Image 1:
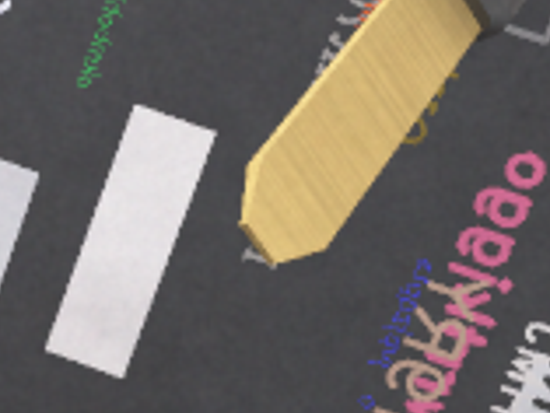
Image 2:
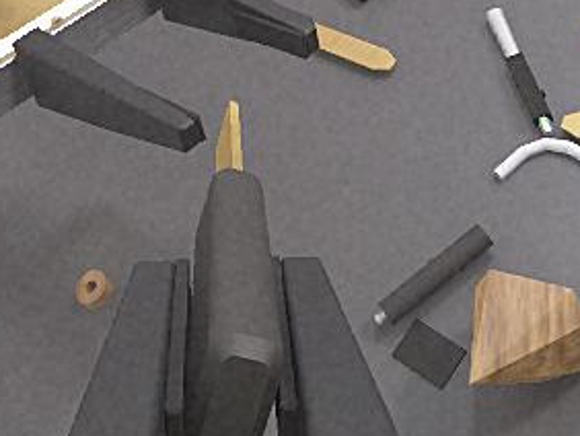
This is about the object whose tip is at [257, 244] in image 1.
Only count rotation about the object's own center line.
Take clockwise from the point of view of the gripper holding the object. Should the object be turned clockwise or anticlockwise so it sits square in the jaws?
anticlockwise
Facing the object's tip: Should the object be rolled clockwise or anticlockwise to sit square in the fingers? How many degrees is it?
clockwise, 17°
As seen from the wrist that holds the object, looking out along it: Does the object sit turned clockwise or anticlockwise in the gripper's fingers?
clockwise
